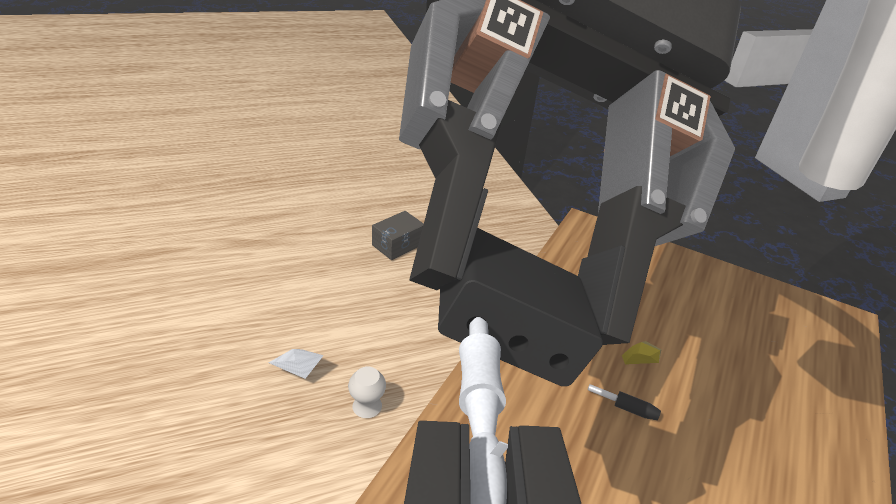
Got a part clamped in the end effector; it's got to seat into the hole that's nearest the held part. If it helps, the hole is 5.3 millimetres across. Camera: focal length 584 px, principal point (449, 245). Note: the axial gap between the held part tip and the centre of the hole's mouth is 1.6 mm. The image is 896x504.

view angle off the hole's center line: 35°
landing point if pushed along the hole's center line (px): (478, 316)
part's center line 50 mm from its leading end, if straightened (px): (485, 479)
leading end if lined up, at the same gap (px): (476, 328)
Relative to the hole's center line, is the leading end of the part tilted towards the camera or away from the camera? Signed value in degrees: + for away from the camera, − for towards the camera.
0
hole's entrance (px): (476, 324)
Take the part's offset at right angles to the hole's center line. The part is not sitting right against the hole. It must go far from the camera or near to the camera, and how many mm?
Far from the camera, by 2.6 mm.
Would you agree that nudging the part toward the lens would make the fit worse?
Yes
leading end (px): (478, 320)
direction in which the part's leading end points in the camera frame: [0.02, -0.46, 0.89]
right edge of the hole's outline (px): (487, 324)
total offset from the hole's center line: 0.27 cm
